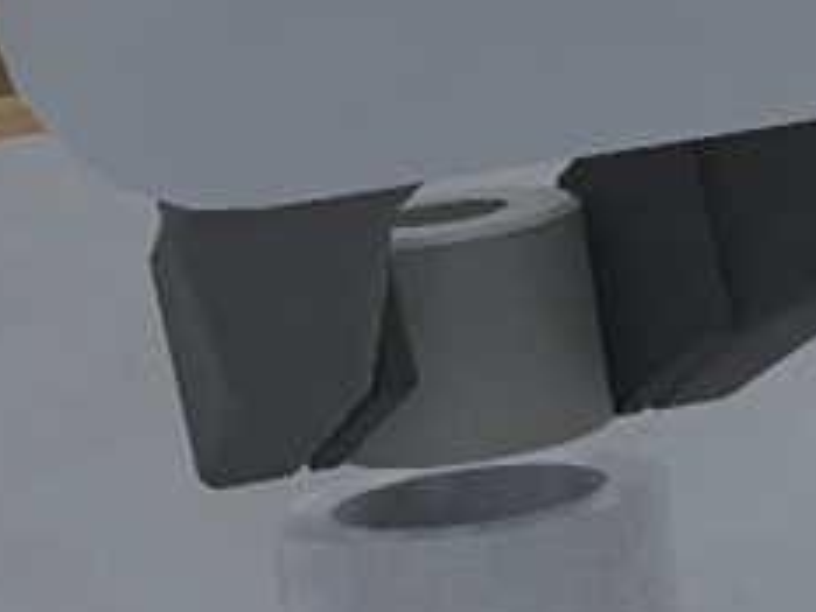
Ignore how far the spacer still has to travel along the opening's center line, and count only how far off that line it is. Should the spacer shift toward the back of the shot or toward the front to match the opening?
Toward the back
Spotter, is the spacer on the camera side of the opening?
Yes
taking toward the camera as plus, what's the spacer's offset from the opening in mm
+5 mm
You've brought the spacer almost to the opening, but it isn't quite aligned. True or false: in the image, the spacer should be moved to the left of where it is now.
True
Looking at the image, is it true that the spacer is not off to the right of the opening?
No
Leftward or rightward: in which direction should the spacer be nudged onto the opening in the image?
Leftward
